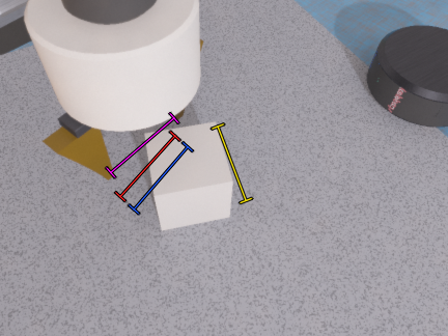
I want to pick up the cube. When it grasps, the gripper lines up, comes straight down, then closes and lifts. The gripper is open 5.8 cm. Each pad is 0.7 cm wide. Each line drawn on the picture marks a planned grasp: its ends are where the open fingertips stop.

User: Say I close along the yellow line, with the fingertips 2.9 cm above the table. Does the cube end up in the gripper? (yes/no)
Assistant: no
